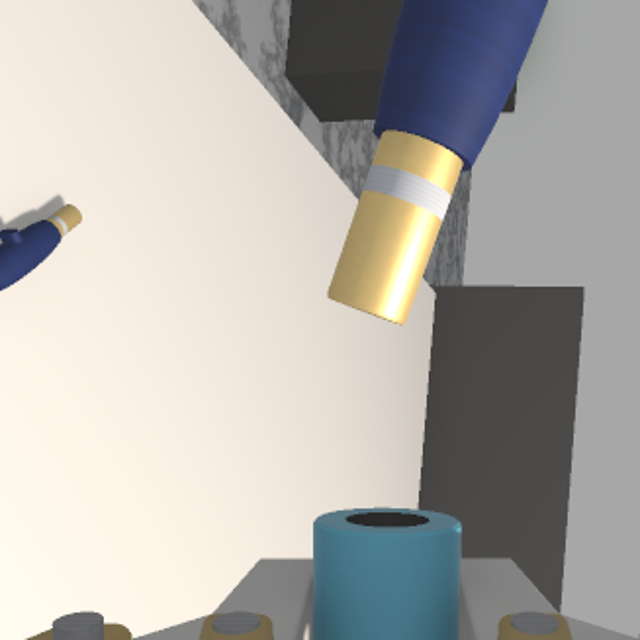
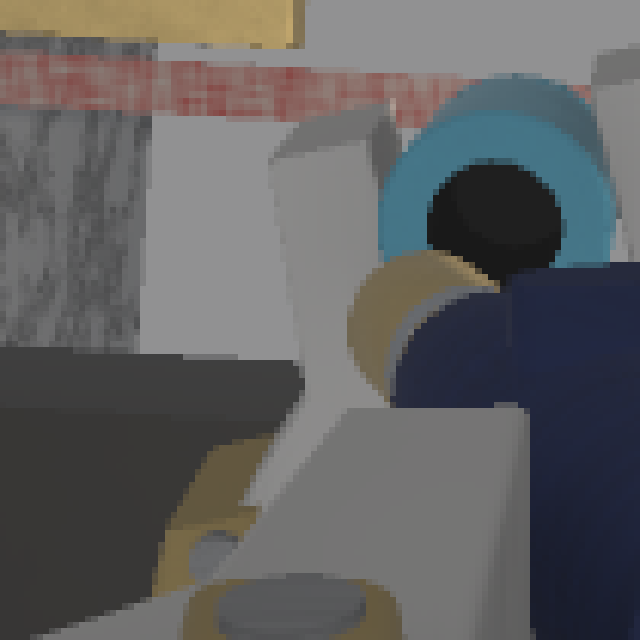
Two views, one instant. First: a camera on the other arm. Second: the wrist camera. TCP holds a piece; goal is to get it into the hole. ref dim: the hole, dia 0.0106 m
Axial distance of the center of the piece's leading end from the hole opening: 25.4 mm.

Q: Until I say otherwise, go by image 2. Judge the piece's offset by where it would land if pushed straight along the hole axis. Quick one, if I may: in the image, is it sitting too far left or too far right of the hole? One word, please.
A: left

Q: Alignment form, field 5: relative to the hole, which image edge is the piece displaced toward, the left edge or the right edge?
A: Left edge

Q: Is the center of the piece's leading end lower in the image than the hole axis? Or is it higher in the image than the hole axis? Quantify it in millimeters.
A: 1.8 mm lower

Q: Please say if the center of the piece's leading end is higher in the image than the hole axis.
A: no

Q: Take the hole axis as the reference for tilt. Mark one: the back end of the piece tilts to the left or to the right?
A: right

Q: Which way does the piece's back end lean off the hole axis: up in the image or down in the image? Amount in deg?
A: 0.7° up

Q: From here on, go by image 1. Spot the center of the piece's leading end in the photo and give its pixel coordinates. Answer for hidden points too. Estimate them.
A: (365, 311)

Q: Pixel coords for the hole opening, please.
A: (387, 519)

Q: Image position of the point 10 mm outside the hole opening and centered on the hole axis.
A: (388, 439)

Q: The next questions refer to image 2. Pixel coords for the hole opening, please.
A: (494, 227)

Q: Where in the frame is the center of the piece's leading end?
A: (420, 324)

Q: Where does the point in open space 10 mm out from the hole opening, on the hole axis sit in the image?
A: (482, 252)

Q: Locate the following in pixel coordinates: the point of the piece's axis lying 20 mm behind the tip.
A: (495, 393)

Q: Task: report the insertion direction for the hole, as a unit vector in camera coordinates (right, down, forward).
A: [0.01, -0.10, 0.99]

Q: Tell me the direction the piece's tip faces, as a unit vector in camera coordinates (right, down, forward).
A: [-0.32, -0.08, 0.94]

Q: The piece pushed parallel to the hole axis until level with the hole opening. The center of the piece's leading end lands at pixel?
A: (459, 250)

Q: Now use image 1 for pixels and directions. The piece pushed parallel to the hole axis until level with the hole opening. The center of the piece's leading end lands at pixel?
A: (362, 520)

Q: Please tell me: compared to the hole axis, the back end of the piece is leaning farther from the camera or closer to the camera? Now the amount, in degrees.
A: 3.9° closer

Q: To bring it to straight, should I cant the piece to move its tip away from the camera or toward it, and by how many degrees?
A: Tip toward the camera, 3.9°

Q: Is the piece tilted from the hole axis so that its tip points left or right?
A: left

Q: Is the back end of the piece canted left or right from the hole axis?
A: right
